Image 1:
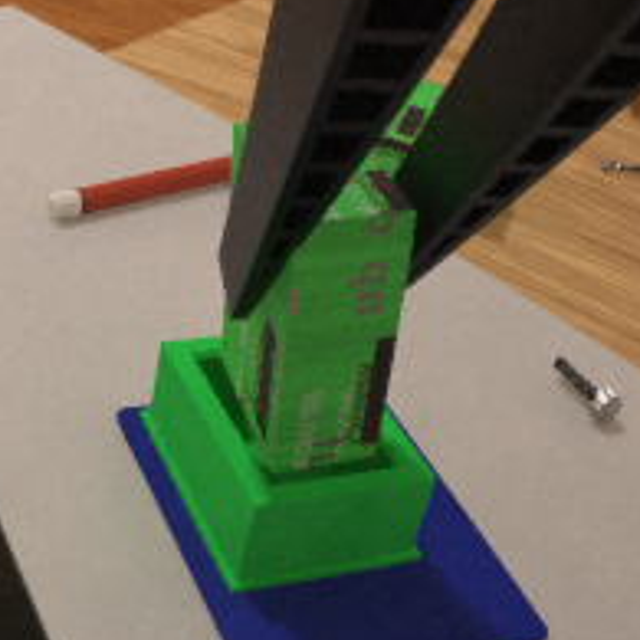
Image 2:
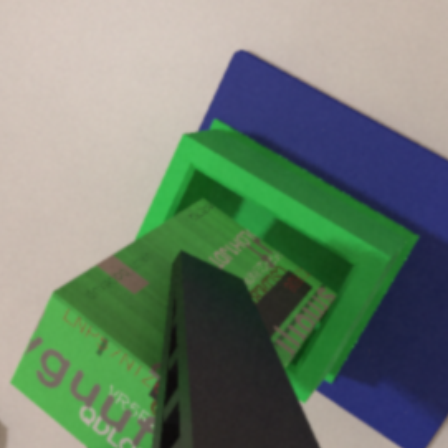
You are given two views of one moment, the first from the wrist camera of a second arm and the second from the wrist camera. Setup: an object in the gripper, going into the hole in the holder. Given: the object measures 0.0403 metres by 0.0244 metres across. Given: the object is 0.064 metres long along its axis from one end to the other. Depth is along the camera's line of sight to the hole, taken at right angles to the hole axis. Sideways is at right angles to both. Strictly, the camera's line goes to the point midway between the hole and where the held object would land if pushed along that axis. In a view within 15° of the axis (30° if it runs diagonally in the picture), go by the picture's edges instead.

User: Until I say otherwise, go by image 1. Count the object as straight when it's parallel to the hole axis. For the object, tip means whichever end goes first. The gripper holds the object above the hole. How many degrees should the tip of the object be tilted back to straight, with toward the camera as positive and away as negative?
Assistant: +6°

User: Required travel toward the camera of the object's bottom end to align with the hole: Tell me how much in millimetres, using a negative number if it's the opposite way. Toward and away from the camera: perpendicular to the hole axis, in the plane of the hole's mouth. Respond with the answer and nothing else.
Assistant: -3.3

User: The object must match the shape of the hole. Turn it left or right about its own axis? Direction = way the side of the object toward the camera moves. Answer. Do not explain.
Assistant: right

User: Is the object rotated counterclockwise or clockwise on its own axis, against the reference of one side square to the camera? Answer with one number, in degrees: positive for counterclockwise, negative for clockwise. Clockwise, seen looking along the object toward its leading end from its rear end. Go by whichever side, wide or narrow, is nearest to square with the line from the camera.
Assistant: 23
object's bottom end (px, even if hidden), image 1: (295, 406)
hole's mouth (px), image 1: (293, 407)
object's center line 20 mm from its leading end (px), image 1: (303, 337)
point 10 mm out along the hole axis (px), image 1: (302, 371)
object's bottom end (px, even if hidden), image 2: (246, 281)
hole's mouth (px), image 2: (243, 267)
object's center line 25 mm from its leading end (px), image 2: (203, 321)
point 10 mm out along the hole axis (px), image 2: (228, 276)
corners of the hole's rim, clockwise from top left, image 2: (193, 168), (352, 266), (294, 368), (146, 269)
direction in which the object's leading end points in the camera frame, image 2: [0.42, -0.27, 0.86]
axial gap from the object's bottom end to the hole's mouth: 2.6 mm
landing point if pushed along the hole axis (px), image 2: (250, 278)
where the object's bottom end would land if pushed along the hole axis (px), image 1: (293, 415)

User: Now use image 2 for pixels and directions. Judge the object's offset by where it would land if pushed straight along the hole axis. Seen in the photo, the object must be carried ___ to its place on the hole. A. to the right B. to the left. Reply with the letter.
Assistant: B

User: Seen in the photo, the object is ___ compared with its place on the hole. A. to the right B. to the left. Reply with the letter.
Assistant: A

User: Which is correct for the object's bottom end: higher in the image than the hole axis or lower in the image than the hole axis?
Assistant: lower

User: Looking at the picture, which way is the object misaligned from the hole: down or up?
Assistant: Down
